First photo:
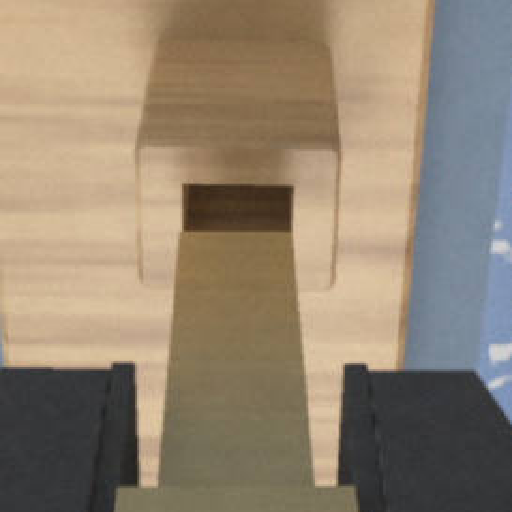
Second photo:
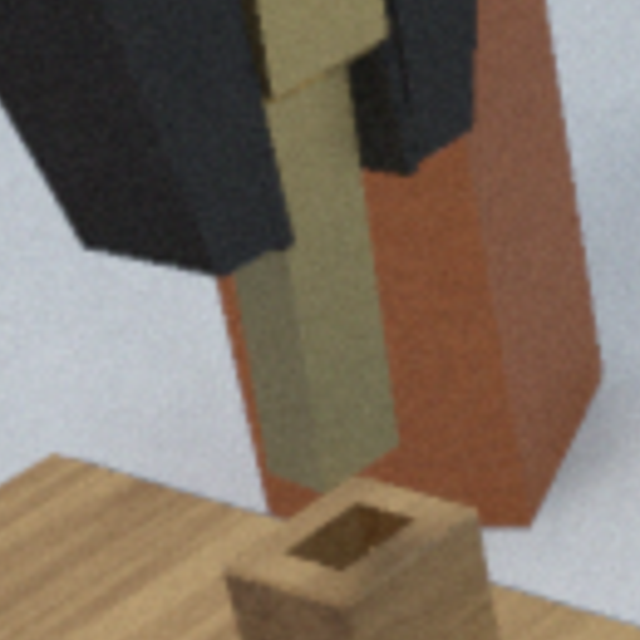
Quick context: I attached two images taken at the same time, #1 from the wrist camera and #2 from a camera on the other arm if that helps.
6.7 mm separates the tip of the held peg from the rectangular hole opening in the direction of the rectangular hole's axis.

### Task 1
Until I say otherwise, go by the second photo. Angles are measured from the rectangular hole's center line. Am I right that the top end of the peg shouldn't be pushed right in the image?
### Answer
Yes
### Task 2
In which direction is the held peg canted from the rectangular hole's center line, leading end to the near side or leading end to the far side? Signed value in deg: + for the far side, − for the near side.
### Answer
+5
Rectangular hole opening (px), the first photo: [237, 220]
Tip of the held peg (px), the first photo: [235, 268]
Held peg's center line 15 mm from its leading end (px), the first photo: [235, 383]
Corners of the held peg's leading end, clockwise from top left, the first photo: [179, 231], [292, 232], [290, 303], [179, 303]
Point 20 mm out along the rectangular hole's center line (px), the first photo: [231, 384]
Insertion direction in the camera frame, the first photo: [-0.02, -0.48, 0.87]
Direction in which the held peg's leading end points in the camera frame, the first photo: [-0.05, -0.40, 0.91]
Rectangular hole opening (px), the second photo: [349, 536]
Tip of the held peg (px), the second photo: [333, 458]
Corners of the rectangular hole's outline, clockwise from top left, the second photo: [281, 553], [357, 501], [417, 518], [341, 571]
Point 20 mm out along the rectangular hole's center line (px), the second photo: [298, 295]
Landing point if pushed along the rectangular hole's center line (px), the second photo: [350, 536]
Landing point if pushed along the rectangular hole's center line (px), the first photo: [237, 219]
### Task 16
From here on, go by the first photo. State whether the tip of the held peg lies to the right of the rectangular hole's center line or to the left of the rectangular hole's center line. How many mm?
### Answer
0 mm
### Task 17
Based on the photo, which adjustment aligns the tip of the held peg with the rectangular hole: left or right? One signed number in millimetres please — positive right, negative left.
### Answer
0
